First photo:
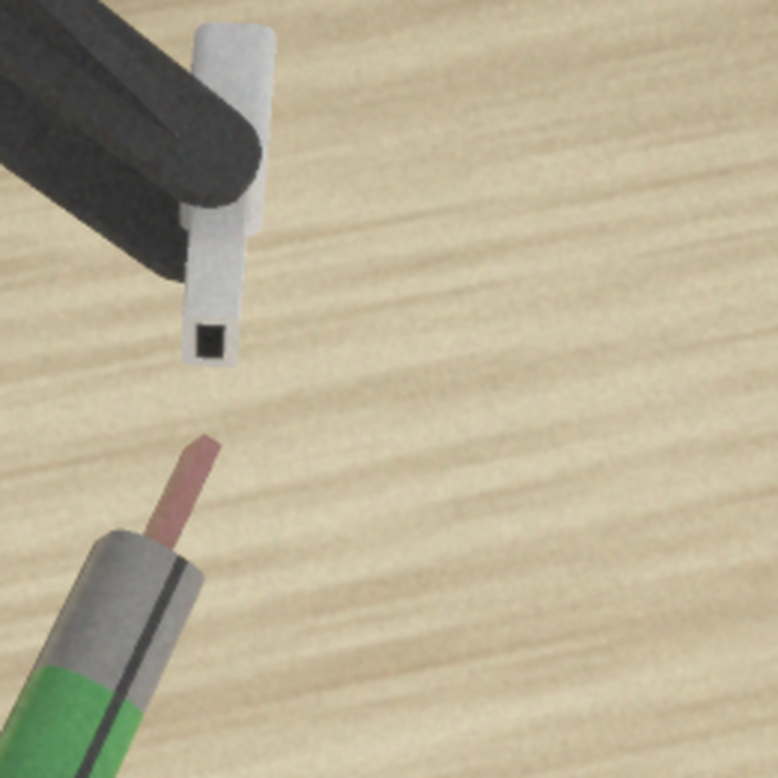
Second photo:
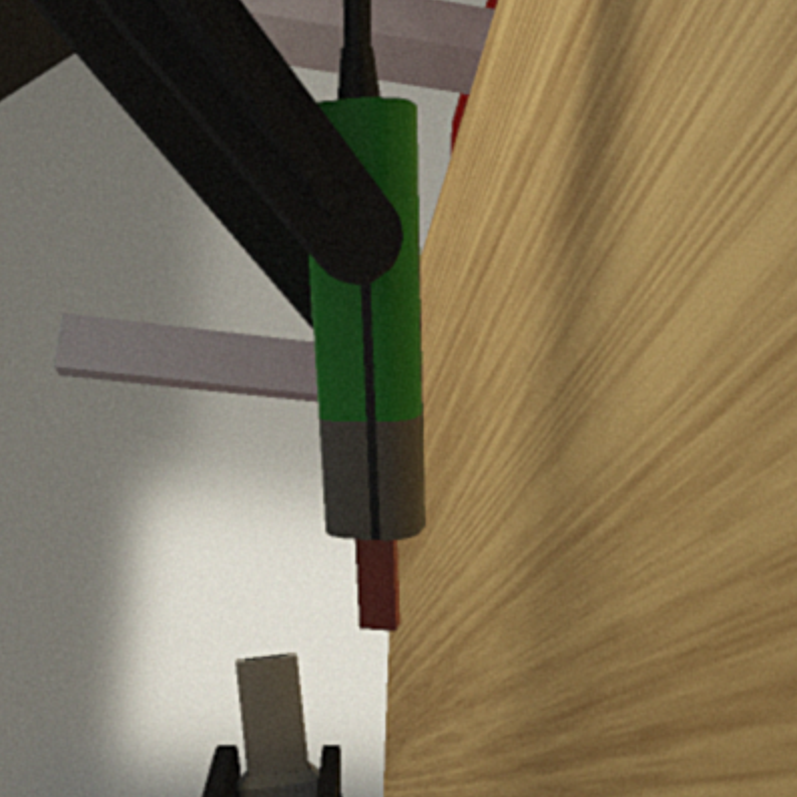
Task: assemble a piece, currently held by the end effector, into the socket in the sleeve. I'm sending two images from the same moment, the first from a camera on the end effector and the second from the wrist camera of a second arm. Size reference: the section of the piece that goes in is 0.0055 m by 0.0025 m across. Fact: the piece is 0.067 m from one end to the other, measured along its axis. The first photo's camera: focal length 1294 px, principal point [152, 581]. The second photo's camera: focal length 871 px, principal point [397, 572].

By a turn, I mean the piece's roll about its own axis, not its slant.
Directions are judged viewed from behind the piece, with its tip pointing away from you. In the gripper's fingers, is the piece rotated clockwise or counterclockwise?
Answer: Clockwise
